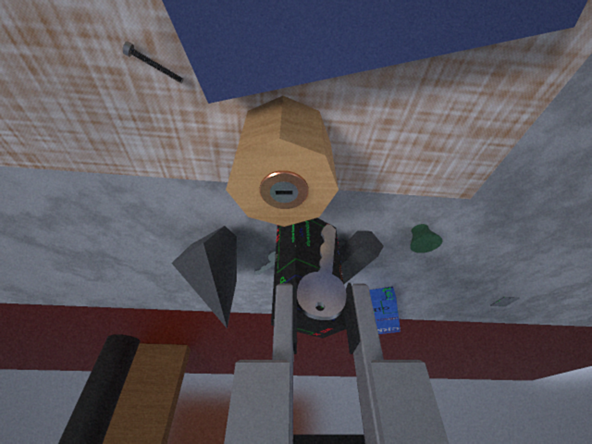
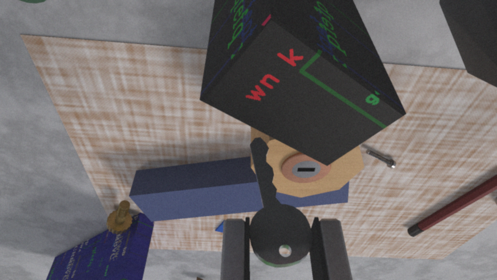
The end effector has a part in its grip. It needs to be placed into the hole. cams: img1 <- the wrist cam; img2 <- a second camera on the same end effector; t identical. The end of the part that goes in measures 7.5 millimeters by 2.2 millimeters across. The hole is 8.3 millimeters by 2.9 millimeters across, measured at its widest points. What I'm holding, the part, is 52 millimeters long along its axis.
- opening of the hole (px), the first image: (284, 192)
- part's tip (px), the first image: (328, 226)
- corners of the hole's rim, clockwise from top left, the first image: (275, 190), (292, 190), (292, 194), (275, 194)
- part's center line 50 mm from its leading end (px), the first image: (319, 313)
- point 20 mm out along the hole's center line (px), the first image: (282, 224)
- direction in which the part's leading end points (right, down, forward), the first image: [0.17, -0.69, 0.70]
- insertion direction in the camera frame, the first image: [0.00, -0.75, 0.66]
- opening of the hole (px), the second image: (306, 169)
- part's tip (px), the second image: (257, 139)
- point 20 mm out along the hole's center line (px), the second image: (311, 207)
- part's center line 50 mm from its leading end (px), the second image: (286, 259)
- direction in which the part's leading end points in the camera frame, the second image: [-0.17, -0.78, 0.61]
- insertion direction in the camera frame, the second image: [0.00, -0.75, 0.66]
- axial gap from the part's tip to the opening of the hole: 1 mm
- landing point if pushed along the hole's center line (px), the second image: (257, 136)
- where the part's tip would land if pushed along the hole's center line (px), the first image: (328, 224)

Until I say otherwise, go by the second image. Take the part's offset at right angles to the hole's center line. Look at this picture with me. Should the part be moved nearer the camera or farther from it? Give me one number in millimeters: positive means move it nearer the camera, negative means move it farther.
-26 mm

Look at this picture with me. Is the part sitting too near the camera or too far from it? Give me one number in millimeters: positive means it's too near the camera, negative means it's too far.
+26 mm

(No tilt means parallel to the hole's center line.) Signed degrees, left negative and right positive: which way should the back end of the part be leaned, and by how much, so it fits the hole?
-9°

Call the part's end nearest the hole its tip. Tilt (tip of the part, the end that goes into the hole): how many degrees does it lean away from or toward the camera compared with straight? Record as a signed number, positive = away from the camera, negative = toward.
-5°

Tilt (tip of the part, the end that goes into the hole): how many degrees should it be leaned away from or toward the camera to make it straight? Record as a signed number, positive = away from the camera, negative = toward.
5°

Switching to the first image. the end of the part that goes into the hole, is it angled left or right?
right

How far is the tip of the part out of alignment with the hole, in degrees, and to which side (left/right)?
10 degrees, right

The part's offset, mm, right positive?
22 mm

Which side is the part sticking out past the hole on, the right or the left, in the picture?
right
